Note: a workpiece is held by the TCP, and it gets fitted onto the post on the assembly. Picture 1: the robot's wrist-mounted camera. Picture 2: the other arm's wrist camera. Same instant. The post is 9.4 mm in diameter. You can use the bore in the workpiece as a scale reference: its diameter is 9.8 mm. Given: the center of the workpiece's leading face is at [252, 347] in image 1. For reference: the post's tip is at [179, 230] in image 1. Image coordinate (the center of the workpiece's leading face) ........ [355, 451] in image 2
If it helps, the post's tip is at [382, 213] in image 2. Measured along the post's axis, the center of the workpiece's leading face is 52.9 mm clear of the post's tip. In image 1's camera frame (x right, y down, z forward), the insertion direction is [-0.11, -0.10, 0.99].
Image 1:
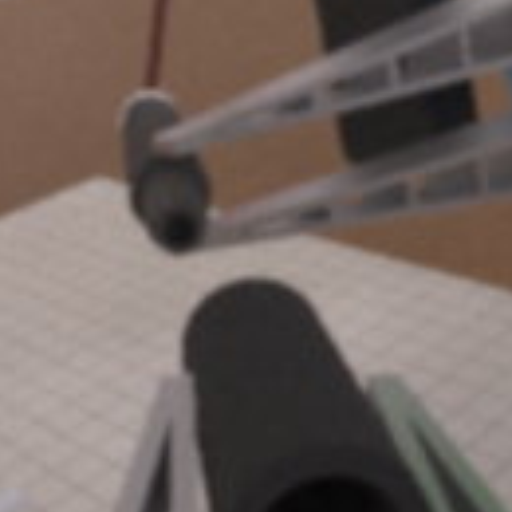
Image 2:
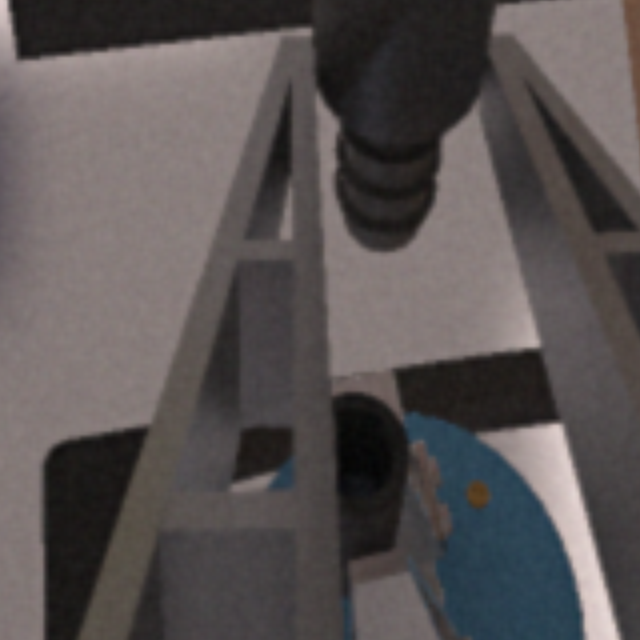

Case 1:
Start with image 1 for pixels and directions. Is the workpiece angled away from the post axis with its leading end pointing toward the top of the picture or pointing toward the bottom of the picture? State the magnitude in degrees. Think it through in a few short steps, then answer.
Leading end at [252, 347]
30 mm back along its center line: [311, 501]
If it were straight, that would be at [311, 501]
The difference has a component of 0.0 px toward the top of the picture
At about 14.48 px/mm, that's 0.0 / 14.48 = 0.0 mm
Its tail end leans asin(0.0 / 30) = 0° that way
=> 0°
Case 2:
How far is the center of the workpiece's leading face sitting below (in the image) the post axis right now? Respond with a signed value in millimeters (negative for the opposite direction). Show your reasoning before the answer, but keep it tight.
Leading end at [252, 347], post at [179, 230]
Gap along the axis ≈ 52.9 mm
Pushed straight on, it lands at [204, 218]
Its miss has a component of 10.6 px toward the top of the picture
Scale that way ≈ 7.04 px/mm
Offset = 10.6 / 7.04 = 1.5 mm
=> -1.5
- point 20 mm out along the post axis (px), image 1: [190, 268]
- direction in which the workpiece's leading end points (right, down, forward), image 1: [-0.11, -0.10, 0.99]
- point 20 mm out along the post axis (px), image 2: [373, 305]
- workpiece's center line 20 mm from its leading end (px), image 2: [350, 503]
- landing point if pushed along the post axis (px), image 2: [374, 252]
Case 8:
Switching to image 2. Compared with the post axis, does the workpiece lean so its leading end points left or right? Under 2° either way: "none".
none
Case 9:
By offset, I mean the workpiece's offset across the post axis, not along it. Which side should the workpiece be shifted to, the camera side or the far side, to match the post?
The far side, 3.7 mm.
